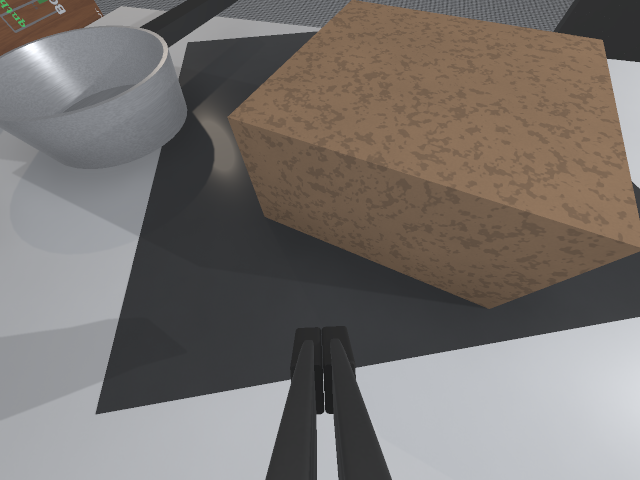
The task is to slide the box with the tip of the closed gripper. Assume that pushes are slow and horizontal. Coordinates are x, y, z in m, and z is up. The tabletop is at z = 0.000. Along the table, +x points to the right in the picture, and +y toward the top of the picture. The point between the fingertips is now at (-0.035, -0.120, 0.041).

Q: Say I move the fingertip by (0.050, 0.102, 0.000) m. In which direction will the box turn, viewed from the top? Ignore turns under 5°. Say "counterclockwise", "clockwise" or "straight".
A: straight

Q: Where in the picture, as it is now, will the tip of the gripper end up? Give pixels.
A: (405, 156)

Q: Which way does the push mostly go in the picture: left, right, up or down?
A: up

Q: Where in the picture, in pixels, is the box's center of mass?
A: (413, 138)

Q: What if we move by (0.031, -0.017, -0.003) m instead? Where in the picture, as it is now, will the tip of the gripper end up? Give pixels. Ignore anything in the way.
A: (410, 400)

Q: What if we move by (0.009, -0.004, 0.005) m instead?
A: (347, 359)
